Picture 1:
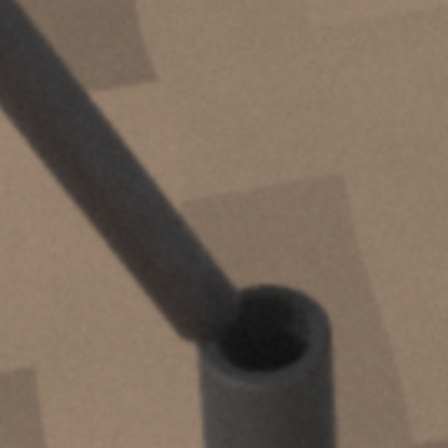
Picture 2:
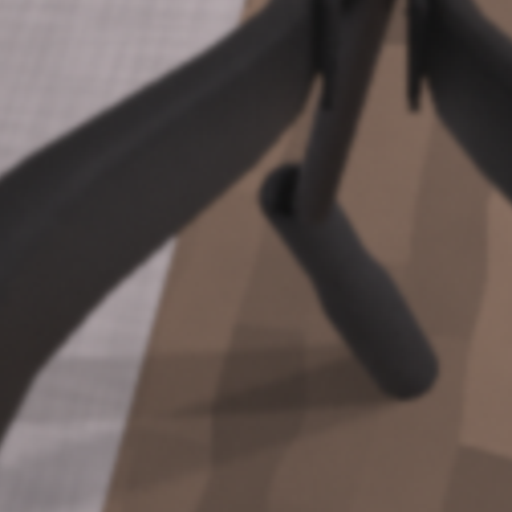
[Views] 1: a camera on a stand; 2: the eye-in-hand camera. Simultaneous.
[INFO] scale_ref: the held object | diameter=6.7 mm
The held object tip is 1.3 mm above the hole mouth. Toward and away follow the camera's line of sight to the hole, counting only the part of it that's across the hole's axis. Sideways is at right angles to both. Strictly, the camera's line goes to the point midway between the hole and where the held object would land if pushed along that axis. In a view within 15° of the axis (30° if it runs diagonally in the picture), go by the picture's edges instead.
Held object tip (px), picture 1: (206, 311)
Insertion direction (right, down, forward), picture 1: [-0.07, 0.73, 0.68]
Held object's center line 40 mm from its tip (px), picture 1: (23, 74)
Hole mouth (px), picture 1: (264, 334)
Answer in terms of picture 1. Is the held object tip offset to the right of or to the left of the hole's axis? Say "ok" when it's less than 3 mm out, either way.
Left
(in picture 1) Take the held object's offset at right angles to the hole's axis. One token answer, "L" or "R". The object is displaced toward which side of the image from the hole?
L
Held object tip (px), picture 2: (312, 206)
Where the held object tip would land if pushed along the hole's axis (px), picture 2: (314, 209)
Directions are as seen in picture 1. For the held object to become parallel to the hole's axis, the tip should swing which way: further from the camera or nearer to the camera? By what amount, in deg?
Nearer, 5°
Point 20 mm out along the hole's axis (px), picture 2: (257, 137)
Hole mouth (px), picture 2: (291, 192)
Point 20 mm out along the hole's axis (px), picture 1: (255, 189)
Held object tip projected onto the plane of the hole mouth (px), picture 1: (207, 320)
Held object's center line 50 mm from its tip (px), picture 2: (352, 57)
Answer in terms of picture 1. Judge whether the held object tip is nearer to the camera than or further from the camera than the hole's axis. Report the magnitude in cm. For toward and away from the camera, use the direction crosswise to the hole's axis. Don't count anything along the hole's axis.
Further, 0.22 cm
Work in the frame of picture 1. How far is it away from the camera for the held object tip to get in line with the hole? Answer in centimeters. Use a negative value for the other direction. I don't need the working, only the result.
-0.22
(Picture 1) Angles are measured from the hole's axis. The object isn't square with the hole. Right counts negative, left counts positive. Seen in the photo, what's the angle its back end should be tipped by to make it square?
-20°
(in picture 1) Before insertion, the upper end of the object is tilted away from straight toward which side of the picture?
Left
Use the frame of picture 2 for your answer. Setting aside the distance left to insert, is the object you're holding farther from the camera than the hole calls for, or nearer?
Nearer
